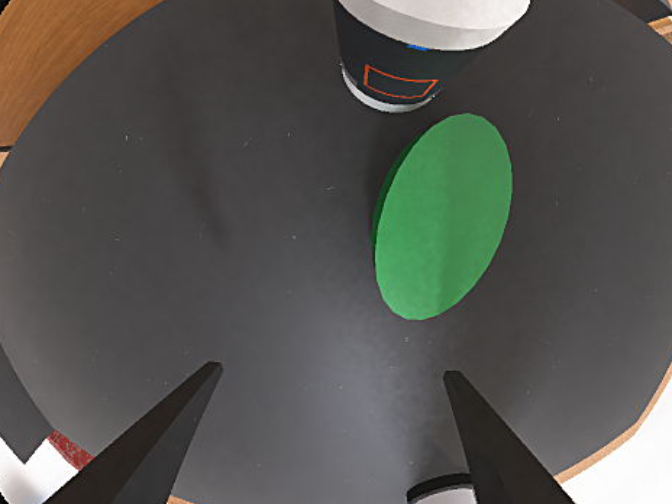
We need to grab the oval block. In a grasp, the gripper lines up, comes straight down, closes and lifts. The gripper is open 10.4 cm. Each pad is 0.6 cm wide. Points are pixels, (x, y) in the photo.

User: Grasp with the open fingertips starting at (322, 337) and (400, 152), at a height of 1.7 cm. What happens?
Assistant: A finger hits the oval block on the way in.
